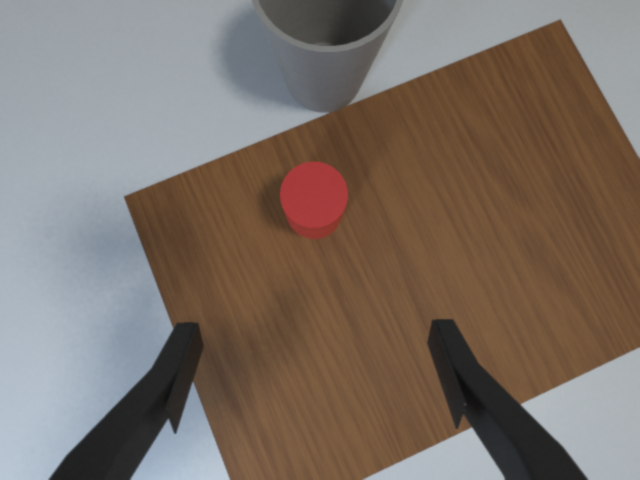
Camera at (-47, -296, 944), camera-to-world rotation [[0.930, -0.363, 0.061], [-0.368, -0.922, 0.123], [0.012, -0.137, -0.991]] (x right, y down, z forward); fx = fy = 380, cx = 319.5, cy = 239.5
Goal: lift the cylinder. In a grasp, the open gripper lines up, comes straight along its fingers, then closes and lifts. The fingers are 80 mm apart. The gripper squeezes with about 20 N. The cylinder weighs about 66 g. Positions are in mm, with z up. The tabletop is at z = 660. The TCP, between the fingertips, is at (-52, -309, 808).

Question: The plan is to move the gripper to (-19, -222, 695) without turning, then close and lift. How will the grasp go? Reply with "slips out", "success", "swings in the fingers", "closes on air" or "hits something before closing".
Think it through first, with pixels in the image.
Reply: Open fingertips: (254, 175) and (372, 174)
Their height above the table: 35 mm
Way in: clear.
The fingers overlap it by 26 mm from their tips.
Width at the pads: 42 mm
Once gripped, the pads press on it head-on.
Weight: about 66 g
Center of mass: (314, 203)
The pads can hold that.
Answer: success
